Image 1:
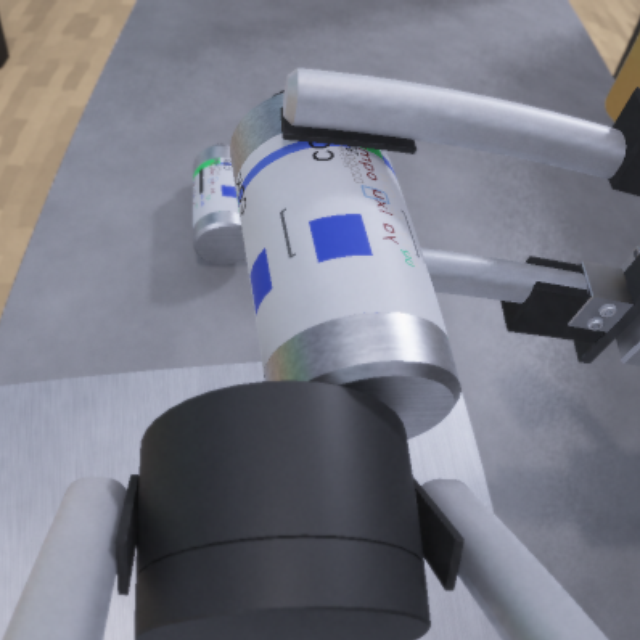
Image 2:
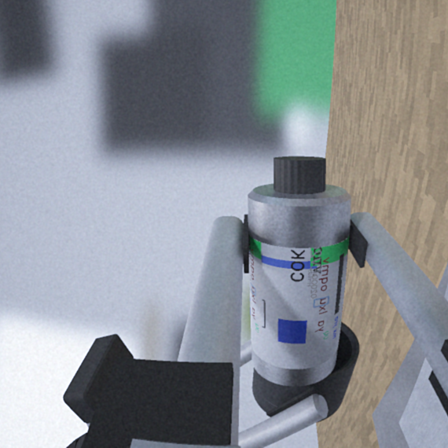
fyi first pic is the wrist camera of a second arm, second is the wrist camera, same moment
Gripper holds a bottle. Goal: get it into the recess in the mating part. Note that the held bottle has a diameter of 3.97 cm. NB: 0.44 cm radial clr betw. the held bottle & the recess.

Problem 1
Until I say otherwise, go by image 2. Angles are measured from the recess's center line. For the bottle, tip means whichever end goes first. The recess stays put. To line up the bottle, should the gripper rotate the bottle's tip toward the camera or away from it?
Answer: Rotate the tip 3.1° away from the camera.
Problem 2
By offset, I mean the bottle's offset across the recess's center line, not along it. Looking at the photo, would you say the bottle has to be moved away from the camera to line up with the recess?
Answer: Yes
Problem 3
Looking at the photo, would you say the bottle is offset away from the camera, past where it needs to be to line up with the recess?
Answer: No
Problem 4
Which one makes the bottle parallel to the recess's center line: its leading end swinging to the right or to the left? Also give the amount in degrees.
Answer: 5.3° left
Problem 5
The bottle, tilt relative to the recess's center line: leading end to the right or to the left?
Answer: Right
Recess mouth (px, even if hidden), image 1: [273, 453]
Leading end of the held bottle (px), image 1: [368, 418]
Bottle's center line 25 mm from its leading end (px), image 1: [346, 314]
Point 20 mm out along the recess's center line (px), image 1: [268, 373]
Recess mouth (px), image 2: [308, 340]
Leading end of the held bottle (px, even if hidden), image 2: [293, 360]
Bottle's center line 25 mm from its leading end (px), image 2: [296, 318]
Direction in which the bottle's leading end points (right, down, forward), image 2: [0.02, 0.97, 0.24]
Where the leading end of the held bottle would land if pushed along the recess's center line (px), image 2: [293, 364]
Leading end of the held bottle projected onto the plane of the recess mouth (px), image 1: [370, 430]
